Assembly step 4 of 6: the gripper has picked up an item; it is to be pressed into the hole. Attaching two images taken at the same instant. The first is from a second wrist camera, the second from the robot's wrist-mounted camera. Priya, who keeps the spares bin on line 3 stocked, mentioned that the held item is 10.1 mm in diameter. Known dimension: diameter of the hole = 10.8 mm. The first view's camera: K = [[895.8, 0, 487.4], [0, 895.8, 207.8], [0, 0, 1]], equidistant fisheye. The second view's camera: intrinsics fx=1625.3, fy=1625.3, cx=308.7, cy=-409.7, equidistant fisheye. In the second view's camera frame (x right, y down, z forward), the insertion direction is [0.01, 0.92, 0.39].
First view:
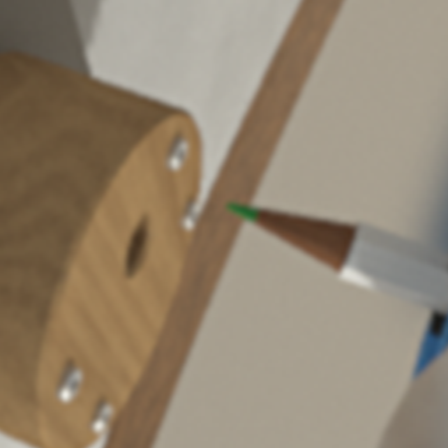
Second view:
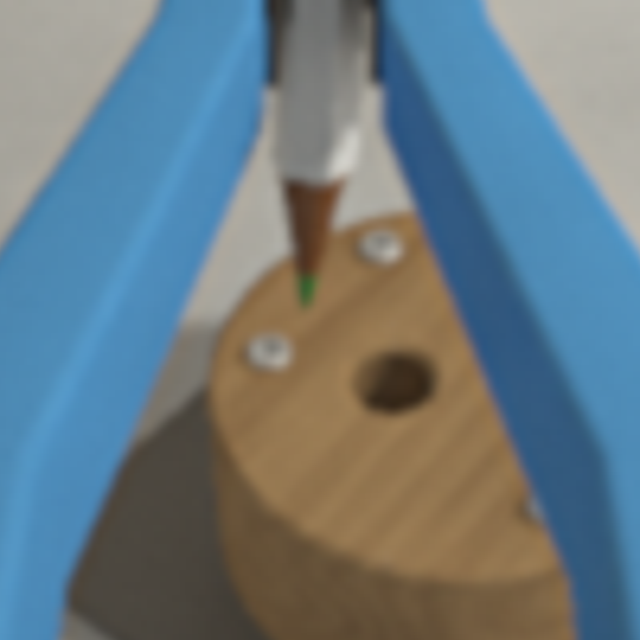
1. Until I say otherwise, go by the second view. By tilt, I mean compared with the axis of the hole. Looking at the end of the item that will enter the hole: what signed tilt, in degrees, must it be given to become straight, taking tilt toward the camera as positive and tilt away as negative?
-11.1°

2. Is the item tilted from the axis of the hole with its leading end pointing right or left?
Left

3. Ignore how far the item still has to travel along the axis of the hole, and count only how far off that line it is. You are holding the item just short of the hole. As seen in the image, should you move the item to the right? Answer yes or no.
Yes

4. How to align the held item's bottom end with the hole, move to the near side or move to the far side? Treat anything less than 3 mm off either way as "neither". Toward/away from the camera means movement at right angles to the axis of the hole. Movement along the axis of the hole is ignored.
neither

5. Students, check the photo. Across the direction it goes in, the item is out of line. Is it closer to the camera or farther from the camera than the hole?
Farther
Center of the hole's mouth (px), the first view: [141, 242]
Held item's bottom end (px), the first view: [226, 204]
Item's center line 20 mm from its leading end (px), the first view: [338, 245]
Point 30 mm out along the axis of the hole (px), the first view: [305, 303]
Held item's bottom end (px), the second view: [305, 306]
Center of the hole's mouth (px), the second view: [391, 378]
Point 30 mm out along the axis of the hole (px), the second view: [396, 217]
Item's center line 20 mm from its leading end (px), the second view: [312, 174]
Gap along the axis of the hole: 12.1 mm
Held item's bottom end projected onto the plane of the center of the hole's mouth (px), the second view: [306, 366]
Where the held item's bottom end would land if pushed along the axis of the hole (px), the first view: [161, 180]
